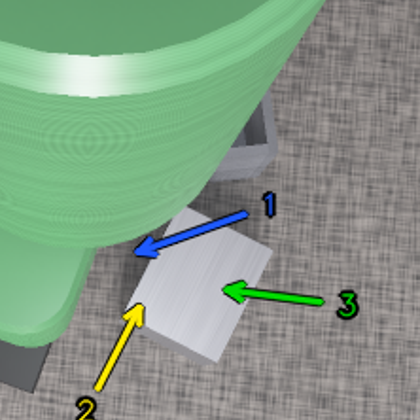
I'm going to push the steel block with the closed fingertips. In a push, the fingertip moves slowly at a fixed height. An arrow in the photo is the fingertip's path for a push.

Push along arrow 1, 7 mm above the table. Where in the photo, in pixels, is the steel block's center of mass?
(192, 288)

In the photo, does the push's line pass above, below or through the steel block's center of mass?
Above it

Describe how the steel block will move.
It slides, and turns counterclockwise by about 40° (seen from above).
